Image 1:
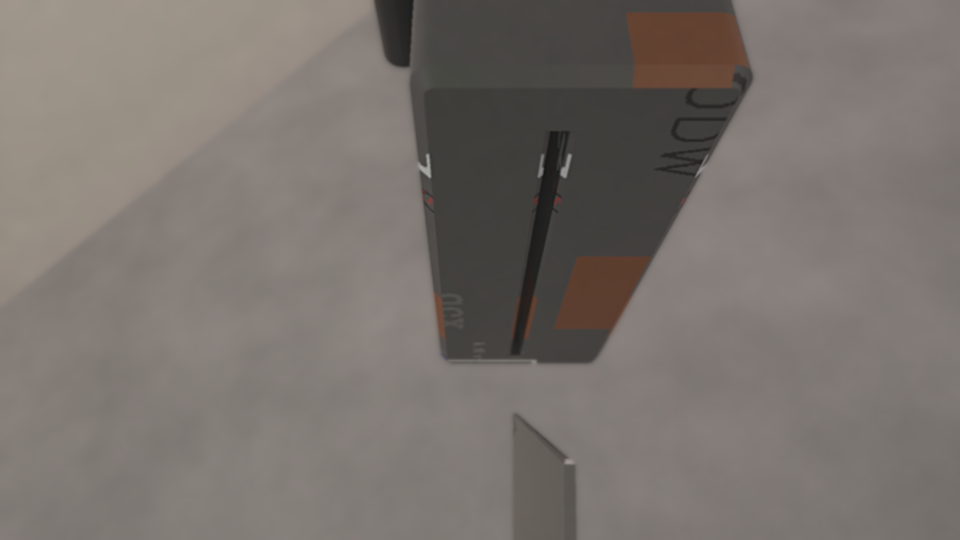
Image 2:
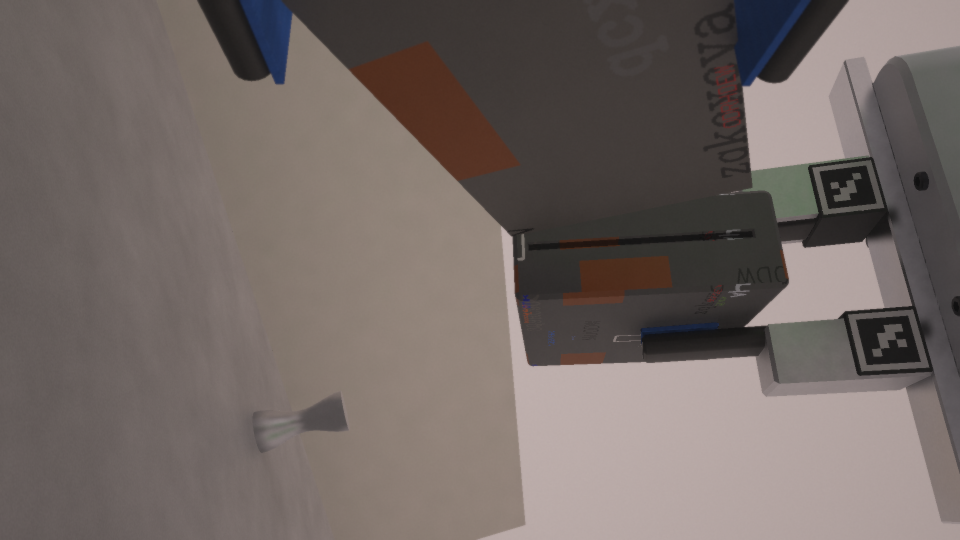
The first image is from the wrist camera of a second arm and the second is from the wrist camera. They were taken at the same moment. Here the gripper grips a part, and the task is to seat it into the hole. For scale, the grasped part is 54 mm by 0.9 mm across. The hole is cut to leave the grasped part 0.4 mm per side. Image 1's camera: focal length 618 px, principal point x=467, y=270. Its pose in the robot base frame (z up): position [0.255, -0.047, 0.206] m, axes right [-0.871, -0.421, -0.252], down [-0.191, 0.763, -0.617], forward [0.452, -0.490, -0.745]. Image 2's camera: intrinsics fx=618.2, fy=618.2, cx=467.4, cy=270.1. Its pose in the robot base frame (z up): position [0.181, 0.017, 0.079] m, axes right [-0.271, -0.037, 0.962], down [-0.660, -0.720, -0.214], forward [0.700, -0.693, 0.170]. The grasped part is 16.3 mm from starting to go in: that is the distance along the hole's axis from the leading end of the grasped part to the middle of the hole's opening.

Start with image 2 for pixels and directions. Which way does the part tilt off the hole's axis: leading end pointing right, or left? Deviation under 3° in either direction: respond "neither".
right
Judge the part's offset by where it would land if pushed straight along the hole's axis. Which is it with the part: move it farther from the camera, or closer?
Move it farther from the camera, 1.8 mm.
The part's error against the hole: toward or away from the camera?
Toward
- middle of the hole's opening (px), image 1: x=530, y=282
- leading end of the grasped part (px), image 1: x=532, y=428
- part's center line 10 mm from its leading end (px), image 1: x=533, y=518
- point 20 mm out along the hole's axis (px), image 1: x=539, y=451
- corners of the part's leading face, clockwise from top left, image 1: x=513, y=413, x=519, y=413, x=572, y=458, x=560, y=458
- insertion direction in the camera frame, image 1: [0.00, -0.89, 0.46]
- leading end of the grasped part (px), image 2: x=622, y=212
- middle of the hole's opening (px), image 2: x=638, y=240
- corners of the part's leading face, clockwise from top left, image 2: x=516, y=232, x=744, y=185, x=745, y=189, x=517, y=235
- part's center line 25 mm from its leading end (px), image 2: x=594, y=159
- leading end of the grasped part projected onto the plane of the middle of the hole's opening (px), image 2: x=616, y=241
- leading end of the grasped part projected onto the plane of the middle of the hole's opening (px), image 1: x=526, y=301
